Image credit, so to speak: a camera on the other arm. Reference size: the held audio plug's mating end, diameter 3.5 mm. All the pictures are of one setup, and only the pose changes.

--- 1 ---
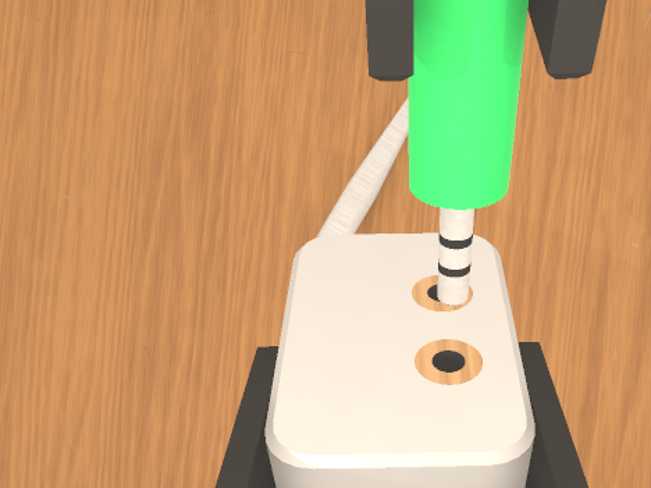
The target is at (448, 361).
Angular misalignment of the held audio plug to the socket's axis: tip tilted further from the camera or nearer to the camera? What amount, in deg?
0°
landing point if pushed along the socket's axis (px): (449, 362)
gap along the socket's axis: 10 mm

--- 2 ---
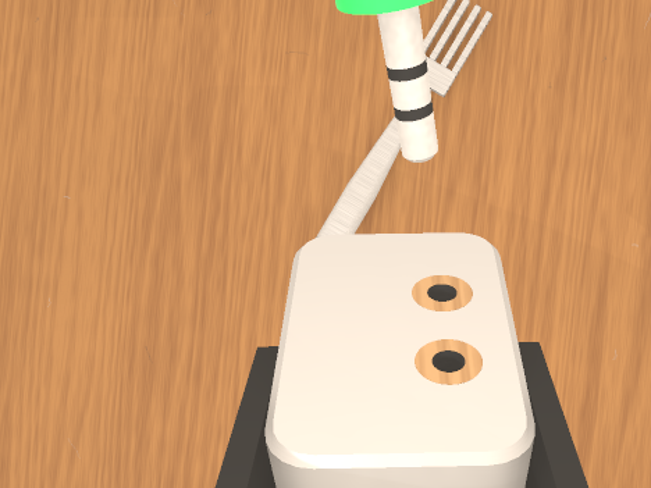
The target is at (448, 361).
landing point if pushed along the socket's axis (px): (419, 361)
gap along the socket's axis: 26 mm

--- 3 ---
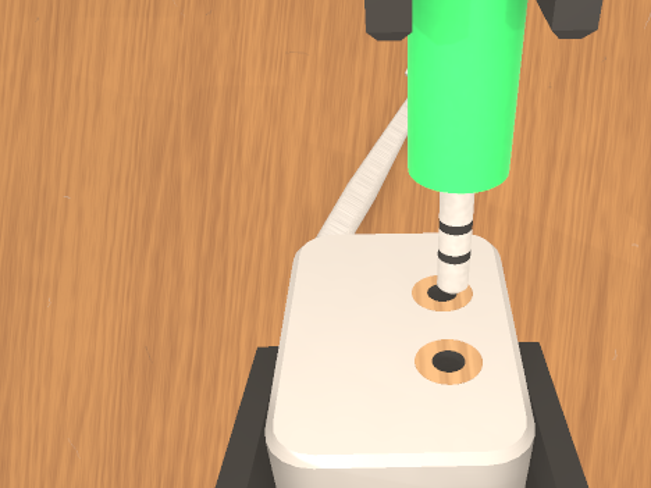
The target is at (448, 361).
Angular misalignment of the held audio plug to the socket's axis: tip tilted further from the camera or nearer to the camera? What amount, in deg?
0°
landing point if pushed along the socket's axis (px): (448, 361)
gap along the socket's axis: 11 mm

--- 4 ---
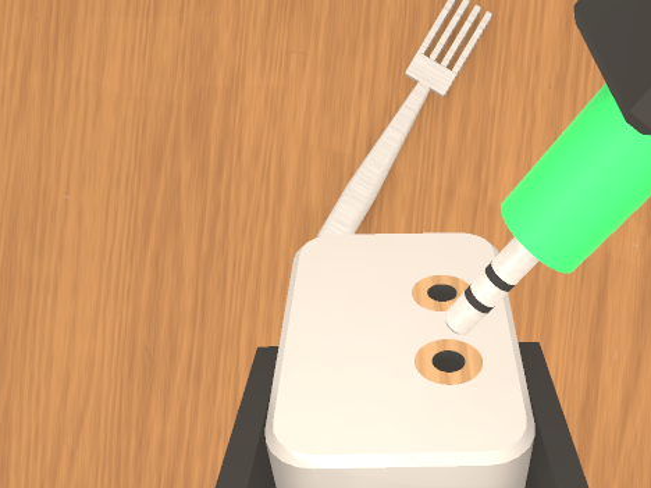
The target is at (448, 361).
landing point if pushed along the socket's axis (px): (451, 378)
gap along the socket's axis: 8 mm

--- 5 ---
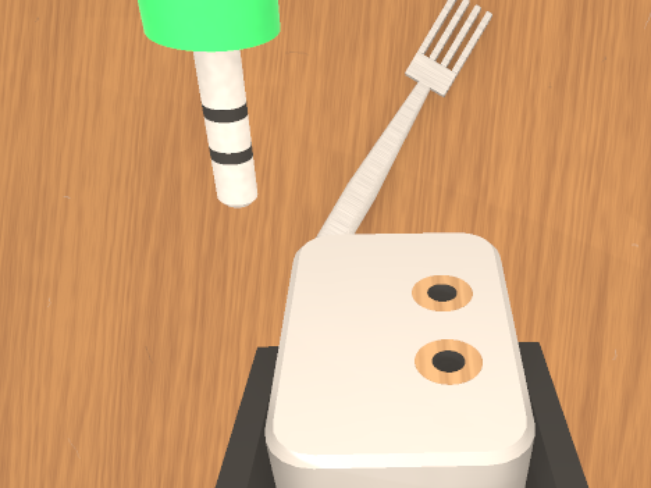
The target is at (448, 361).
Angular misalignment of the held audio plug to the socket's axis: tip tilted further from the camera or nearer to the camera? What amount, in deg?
0°
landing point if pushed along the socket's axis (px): (279, 404)
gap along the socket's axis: 26 mm

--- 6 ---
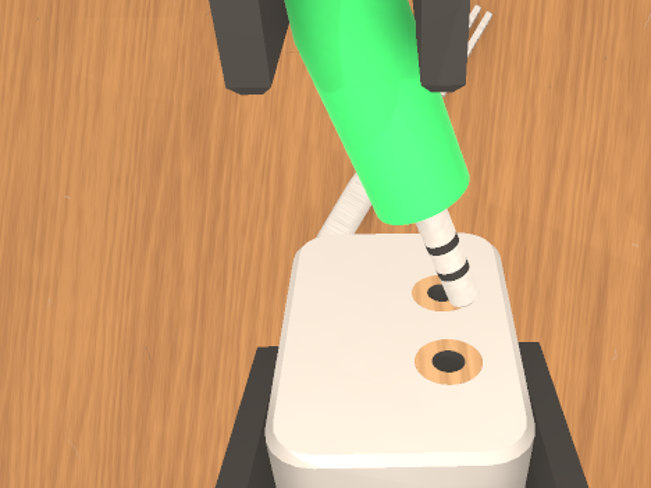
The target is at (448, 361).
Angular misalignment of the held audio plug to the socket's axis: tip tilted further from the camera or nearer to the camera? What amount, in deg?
further, 3°
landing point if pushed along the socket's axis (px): (461, 365)
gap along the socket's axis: 10 mm

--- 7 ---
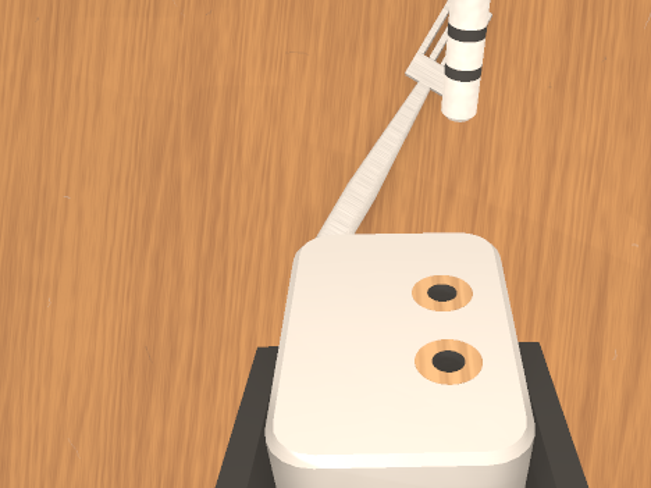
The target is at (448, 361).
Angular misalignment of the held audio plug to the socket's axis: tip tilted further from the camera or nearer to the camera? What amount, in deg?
further, 5°
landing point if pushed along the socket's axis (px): (447, 334)
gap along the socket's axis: 28 mm

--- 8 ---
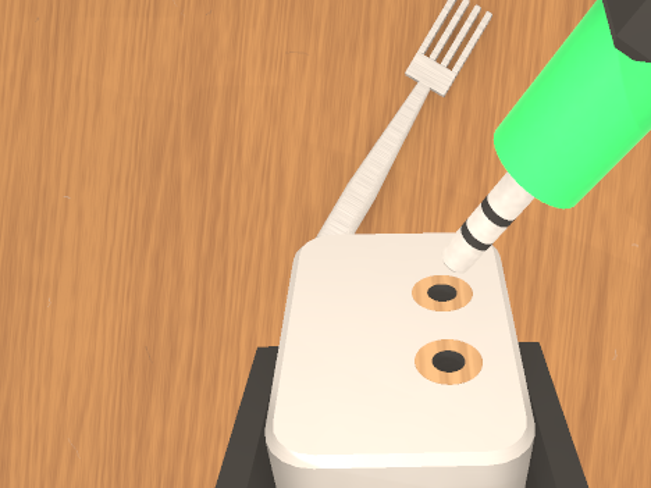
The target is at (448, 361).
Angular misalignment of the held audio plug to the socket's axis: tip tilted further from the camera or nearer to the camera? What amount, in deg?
further, 9°
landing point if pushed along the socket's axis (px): (446, 373)
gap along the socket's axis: 16 mm
